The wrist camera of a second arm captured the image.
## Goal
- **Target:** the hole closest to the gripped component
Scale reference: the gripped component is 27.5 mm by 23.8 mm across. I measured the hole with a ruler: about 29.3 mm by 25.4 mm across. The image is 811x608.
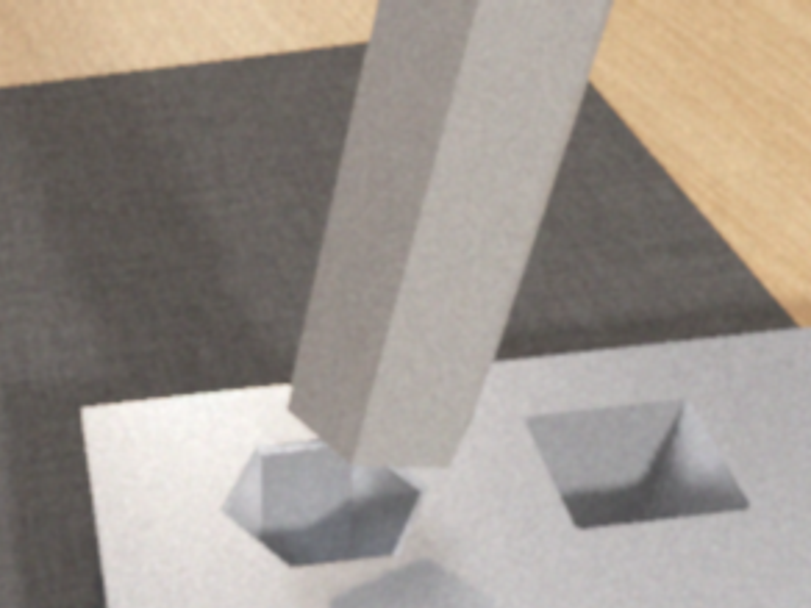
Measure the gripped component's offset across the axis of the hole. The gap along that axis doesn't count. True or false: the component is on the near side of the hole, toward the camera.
False
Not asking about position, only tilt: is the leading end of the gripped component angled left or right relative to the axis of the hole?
Left
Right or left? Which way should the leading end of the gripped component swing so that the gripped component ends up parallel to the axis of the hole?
Right
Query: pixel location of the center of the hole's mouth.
(324, 498)
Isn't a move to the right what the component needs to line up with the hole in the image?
No
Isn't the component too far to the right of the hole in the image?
Yes
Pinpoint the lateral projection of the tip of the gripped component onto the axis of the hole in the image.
(327, 420)
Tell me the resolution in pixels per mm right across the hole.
6.8
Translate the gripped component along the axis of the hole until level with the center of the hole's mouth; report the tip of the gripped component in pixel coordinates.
(374, 492)
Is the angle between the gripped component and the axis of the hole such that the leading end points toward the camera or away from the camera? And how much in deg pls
4 deg toward
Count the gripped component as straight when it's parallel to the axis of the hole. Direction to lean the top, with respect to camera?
Toward the camera.
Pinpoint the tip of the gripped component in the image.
(380, 414)
